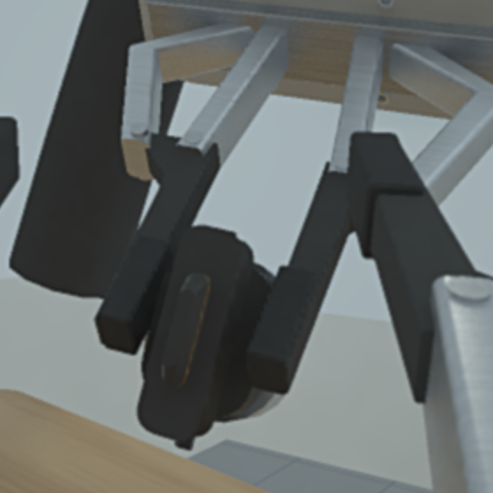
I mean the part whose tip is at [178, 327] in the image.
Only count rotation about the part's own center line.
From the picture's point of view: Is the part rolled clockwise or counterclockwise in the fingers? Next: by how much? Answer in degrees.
clockwise, 1.7 degrees
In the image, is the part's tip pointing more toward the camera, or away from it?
toward
